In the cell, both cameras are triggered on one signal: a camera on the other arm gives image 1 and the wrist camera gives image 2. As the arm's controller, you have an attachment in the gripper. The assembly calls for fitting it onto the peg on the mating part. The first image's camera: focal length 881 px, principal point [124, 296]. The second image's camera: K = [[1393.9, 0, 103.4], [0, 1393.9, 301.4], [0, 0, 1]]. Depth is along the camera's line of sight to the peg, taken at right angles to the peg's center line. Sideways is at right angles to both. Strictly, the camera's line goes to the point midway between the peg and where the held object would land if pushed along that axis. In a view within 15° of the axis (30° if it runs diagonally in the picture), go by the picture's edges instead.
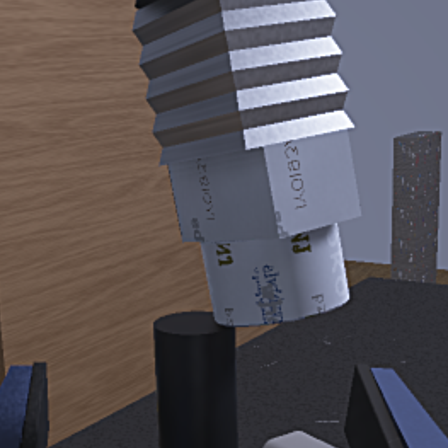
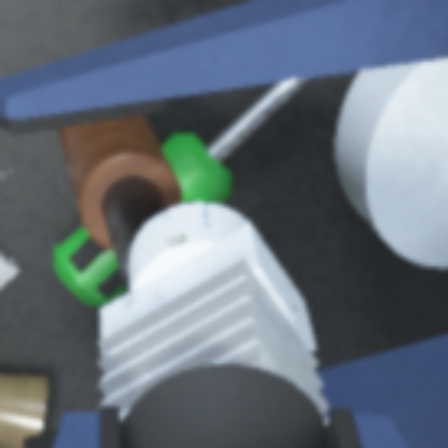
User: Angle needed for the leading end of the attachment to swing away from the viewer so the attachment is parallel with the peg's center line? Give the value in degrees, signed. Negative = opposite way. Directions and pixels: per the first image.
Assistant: 5.0
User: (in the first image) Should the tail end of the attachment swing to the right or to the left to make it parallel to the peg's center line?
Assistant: right
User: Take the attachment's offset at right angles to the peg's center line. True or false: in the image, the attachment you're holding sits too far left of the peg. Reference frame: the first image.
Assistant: False
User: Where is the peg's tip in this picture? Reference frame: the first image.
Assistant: [194, 322]
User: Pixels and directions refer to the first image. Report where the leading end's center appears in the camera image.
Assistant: [281, 309]
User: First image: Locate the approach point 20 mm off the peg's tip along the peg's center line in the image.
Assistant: [189, 180]
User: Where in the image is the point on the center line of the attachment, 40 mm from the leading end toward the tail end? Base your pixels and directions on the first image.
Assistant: [228, 14]
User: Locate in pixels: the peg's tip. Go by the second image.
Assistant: [186, 341]
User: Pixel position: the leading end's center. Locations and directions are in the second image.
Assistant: [197, 264]
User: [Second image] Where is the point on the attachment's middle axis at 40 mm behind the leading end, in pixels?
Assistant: [219, 436]
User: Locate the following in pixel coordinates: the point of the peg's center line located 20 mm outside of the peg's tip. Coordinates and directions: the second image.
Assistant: [210, 402]
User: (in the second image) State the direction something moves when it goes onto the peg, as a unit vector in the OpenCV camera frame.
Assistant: [-0.10, -0.36, 0.93]
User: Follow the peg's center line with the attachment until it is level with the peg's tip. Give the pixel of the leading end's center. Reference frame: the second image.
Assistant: [195, 259]
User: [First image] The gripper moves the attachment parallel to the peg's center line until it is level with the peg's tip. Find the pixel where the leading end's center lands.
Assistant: [281, 321]
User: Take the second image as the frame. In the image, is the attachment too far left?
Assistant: No
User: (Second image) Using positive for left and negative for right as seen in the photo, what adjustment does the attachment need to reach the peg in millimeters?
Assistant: +5.6 mm
